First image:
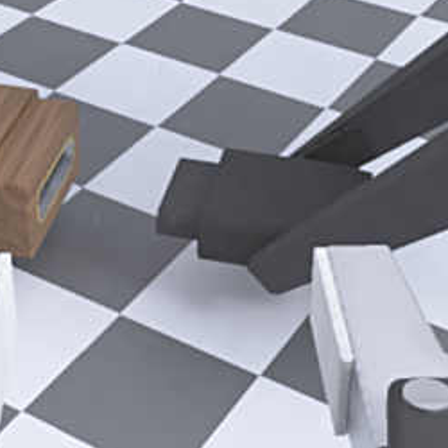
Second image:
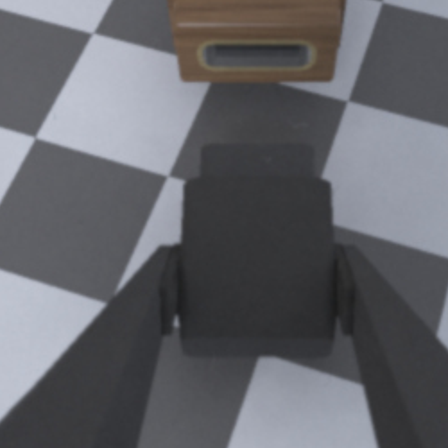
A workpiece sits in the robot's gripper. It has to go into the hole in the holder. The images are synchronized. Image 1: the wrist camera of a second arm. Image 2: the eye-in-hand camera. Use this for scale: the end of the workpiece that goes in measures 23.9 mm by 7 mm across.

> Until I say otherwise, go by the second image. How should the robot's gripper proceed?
It's lined up and straight, so push it straight in.
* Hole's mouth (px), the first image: [56, 178]
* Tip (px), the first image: [168, 194]
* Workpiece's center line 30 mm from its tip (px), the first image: [302, 215]
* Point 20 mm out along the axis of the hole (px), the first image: [141, 191]
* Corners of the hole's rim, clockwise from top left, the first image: [72, 135], [73, 163], [39, 223], [38, 194]
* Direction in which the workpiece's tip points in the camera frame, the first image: [-0.97, -0.15, 0.19]
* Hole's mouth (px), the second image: [256, 55]
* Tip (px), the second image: [257, 152]
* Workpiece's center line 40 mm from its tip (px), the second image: [257, 330]
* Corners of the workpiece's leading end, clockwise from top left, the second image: [200, 142], [315, 142], [312, 161], [202, 161]
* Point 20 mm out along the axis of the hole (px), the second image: [256, 128]
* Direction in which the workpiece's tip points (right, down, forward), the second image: [0.00, -0.90, 0.43]
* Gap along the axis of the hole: 26.2 mm
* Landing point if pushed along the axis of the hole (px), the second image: [257, 55]
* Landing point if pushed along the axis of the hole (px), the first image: [56, 177]
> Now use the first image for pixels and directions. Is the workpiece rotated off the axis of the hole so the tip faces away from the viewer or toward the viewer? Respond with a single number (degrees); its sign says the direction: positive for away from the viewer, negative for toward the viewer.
0
